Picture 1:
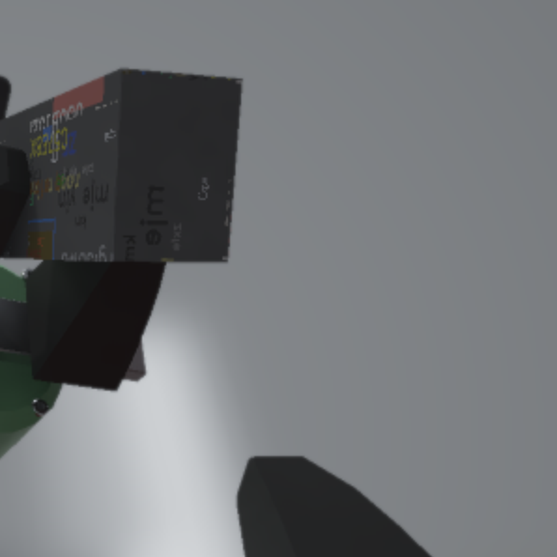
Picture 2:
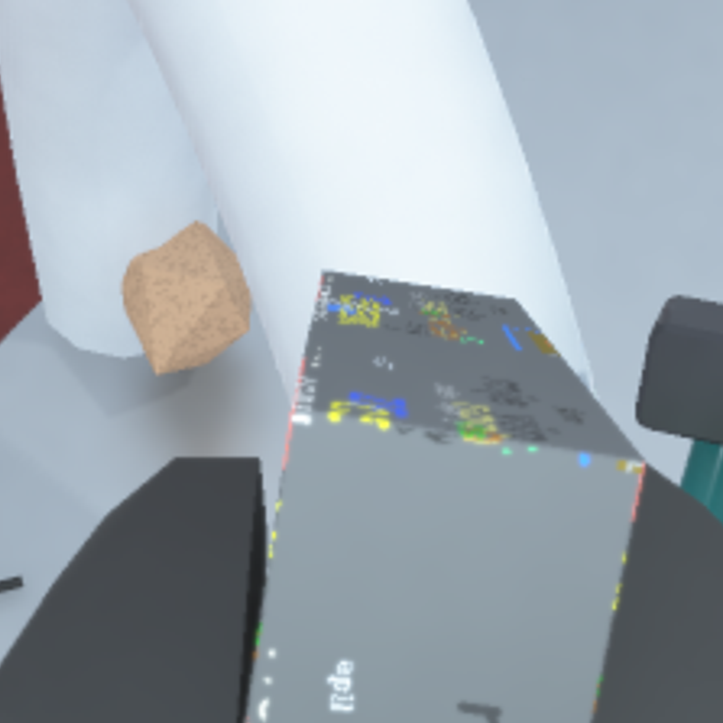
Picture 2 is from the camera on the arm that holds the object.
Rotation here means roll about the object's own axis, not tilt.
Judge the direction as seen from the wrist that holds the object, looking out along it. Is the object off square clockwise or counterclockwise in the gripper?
Clockwise

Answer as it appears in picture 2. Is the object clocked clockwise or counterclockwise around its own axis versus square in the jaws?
Clockwise

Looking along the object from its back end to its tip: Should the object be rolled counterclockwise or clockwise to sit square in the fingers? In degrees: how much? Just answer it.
Counterclockwise, 10°
